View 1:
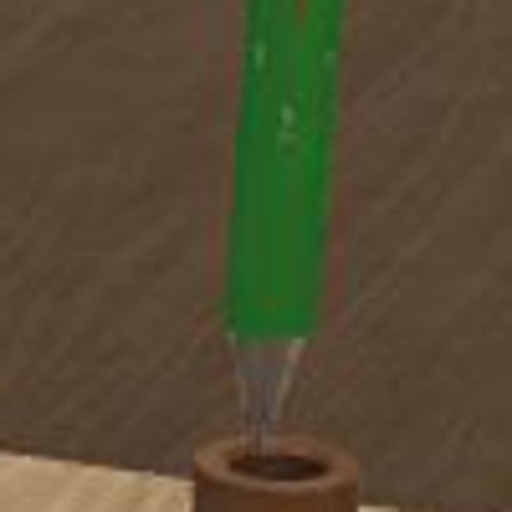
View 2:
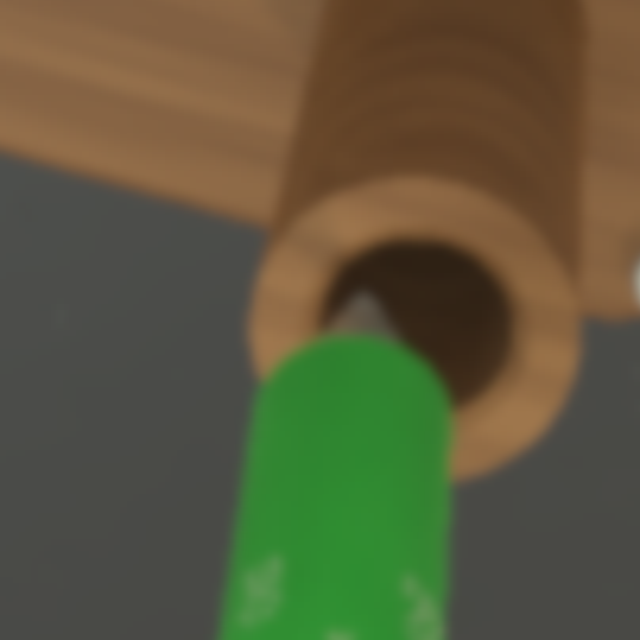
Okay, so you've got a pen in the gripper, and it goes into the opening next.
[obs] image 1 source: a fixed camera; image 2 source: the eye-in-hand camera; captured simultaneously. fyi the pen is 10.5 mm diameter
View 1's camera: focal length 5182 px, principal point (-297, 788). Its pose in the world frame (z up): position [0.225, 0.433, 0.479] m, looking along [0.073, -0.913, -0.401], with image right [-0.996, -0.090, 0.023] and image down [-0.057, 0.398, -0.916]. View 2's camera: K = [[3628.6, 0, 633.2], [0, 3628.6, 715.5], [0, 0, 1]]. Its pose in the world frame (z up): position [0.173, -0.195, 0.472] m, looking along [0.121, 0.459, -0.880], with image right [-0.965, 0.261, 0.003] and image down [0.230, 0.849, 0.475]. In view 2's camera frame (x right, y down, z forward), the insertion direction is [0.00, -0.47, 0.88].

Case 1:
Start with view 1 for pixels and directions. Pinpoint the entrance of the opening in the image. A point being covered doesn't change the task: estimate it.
(277, 462)
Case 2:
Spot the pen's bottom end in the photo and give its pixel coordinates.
(257, 451)
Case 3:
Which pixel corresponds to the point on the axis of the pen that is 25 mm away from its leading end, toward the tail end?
(274, 244)
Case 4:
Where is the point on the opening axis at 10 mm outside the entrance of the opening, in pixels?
(283, 378)
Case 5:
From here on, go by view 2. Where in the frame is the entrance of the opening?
(415, 334)
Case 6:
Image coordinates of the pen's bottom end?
(364, 303)
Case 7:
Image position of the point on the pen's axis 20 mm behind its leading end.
(349, 463)
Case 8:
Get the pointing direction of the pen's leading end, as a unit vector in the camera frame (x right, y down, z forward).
[-0.02, -0.51, 0.86]
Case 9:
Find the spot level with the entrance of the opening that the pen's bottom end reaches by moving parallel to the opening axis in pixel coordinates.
(364, 302)
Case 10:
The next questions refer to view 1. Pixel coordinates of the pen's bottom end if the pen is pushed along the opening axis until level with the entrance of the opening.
(257, 453)
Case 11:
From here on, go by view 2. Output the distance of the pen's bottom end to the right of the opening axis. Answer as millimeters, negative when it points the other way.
-3.1
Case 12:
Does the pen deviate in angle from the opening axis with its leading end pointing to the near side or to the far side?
near side
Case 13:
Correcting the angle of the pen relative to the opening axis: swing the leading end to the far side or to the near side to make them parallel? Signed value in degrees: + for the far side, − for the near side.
2
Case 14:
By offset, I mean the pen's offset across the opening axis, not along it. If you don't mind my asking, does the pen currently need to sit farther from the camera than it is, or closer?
farther
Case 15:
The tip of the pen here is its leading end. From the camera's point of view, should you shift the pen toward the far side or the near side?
The far side
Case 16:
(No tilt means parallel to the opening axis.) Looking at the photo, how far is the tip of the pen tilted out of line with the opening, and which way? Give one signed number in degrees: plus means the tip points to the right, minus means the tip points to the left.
-2°
